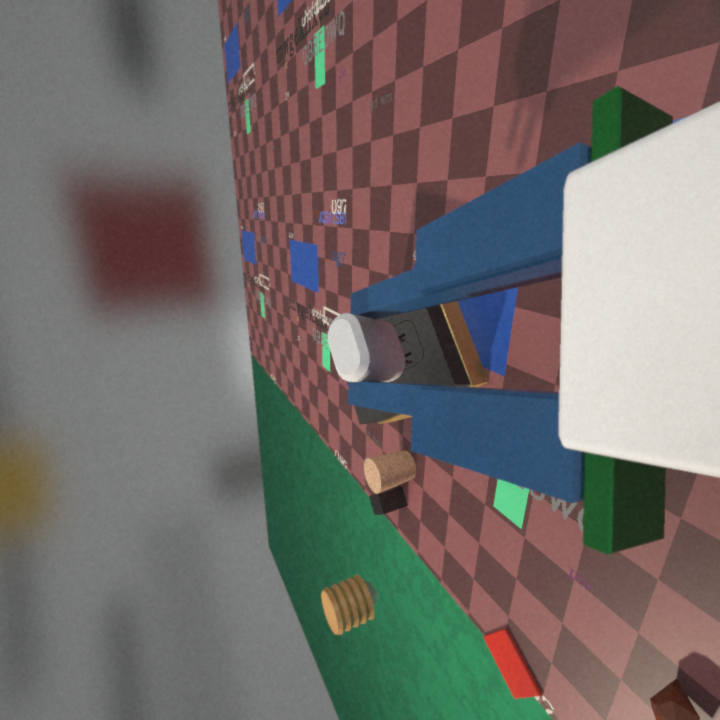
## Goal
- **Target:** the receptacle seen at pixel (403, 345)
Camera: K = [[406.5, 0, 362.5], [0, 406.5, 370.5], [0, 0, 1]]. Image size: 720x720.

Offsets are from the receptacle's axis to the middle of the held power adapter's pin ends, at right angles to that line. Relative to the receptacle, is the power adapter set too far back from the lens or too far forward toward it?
Too far forward toward the lens, 21 mm.
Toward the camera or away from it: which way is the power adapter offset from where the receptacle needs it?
Toward
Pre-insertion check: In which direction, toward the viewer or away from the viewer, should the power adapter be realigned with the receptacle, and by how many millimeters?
Away from the viewer, 21 mm
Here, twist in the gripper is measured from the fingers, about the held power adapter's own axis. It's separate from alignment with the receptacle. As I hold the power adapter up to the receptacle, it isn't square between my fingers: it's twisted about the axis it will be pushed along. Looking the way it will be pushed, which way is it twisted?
Counterclockwise
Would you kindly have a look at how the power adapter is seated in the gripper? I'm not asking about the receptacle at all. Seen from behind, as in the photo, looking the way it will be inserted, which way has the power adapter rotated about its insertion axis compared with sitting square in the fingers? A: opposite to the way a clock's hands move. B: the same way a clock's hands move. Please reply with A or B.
A
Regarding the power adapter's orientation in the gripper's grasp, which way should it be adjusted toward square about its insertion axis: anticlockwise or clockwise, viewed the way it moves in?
Clockwise
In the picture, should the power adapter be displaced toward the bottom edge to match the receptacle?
No
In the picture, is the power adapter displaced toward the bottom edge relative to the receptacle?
Yes
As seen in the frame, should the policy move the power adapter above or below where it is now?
Above
